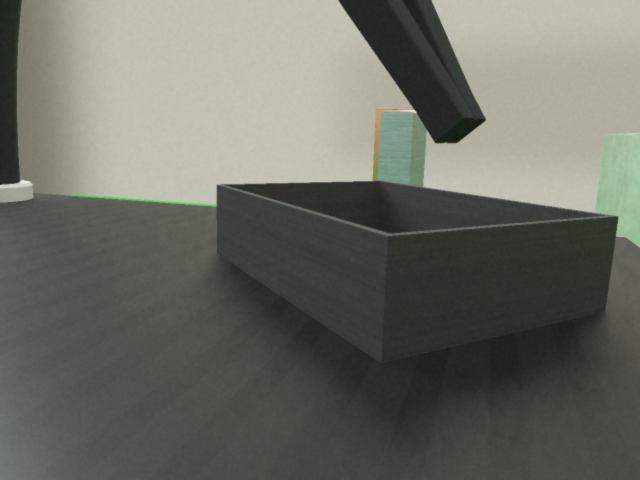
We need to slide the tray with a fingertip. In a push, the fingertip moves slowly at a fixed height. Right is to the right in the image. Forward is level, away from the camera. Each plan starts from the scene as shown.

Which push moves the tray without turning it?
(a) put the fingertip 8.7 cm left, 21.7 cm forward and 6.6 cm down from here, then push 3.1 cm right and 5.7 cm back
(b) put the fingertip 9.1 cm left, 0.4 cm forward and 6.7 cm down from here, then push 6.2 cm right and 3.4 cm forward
(a)

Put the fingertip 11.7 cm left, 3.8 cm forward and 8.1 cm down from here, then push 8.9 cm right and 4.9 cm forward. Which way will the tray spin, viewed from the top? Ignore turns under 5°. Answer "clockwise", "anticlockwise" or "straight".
straight

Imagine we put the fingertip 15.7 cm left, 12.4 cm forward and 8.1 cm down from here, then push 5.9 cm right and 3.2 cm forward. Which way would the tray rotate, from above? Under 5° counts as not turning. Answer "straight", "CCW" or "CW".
CW
